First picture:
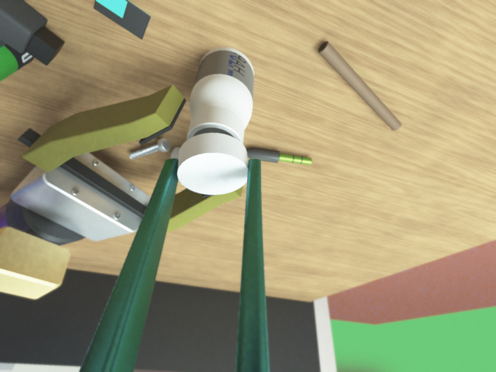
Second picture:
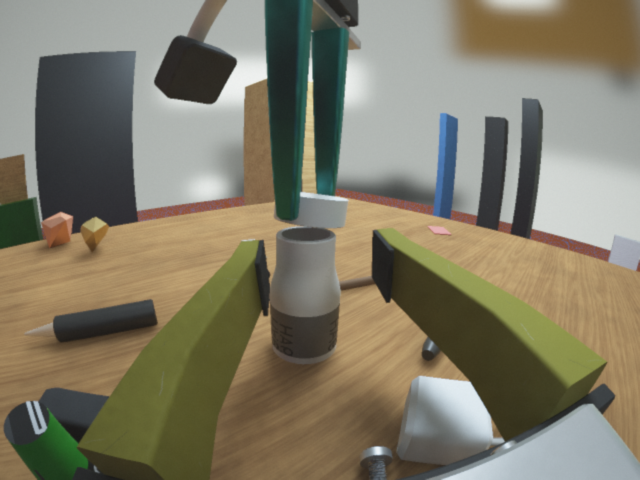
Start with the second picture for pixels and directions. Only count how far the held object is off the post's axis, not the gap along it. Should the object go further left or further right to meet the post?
left
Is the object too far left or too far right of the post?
right
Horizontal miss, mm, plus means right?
1 mm
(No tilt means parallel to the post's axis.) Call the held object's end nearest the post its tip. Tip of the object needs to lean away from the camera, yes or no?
Yes
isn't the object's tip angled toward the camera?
yes
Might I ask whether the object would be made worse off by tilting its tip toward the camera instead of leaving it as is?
Yes
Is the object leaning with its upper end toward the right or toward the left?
Its upper end is leaning toward the right.
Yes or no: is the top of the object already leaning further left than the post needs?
no
